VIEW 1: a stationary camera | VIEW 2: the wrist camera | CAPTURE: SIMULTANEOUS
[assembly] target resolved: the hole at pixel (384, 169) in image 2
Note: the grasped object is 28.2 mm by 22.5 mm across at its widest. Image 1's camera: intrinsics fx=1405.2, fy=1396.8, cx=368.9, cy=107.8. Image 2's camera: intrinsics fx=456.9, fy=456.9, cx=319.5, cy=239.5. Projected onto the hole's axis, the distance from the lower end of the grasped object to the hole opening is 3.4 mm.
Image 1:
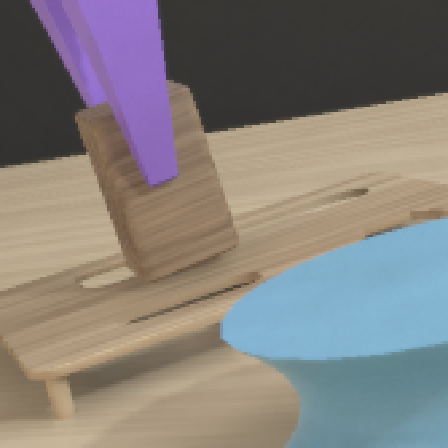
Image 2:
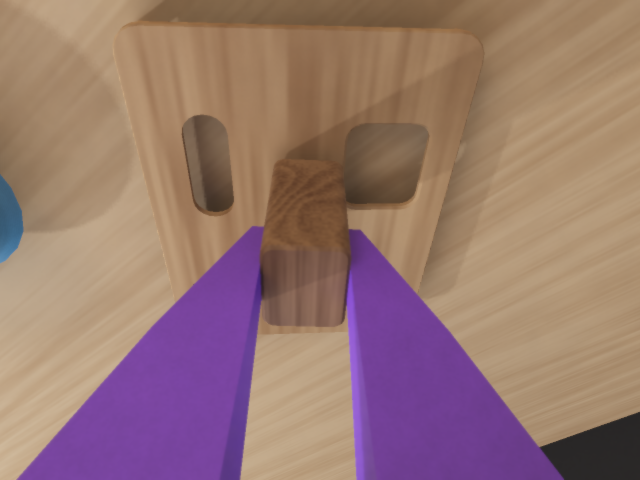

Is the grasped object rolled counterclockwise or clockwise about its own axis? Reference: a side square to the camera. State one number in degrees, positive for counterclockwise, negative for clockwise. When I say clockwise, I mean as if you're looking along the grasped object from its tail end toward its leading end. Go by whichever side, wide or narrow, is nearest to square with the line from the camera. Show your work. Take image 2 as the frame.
Across its leading end, its midline runs from (276, 195) to (338, 197)
Square to the camera, that would run from (276, 195) to (338, 197)
So it's rolled about 0°
So: 0
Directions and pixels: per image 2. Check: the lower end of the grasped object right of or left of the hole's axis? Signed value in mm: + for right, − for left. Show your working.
Leading end at (307, 196), hole at (384, 169)
Gap along the axis ≈ 3.4 mm
Pushed straight in, it lands at (306, 190)
Its miss has a component of 80.1 px left
Scale that way ≈ 2.95 px/mm
Offset = 80.1 / 2.95 = 27.2 mm
So: -27.2
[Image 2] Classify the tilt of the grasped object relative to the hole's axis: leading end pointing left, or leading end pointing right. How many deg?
right, 3°
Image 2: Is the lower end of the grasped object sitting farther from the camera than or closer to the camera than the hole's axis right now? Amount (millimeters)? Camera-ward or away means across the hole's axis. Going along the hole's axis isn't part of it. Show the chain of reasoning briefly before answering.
Image 2: leading end at (307, 196), hole at (384, 169)
Image 1: leading end at (184, 256), hole at (135, 264)
Let g be the gap along the axis, d the offset away from image 2's camera, and s the offset to the right in image 2
s ≈ -27.1 mm
In image 2 it looks 0.1 mm out along the axis: 0.58 g + 0.81 d + 0.12 s = 0.1
In image 1 it looks -1.6 mm out along the axis: 0.98 g + 0.09 d + 0.19 s = -1.6
Solving: g = 3.5 mm, d = 1.7 mm
So: farther, 1.7 mm
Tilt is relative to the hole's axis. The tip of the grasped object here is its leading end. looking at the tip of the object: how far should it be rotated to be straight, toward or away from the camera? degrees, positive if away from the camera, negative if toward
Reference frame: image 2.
-6°
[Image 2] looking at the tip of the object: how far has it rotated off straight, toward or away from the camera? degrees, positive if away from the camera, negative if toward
+6°
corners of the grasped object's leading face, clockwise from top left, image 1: (129, 267), (216, 231), (240, 246), (149, 284)
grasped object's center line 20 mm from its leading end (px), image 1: (161, 190)
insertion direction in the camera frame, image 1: [0.23, 0.96, 0.14]
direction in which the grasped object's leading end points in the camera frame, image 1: [0.28, 0.93, 0.24]
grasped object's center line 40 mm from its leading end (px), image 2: (305, 274)
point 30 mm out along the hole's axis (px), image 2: (403, 227)
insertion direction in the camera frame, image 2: [-0.07, -0.67, 0.74]
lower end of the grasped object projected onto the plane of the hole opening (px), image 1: (187, 268)
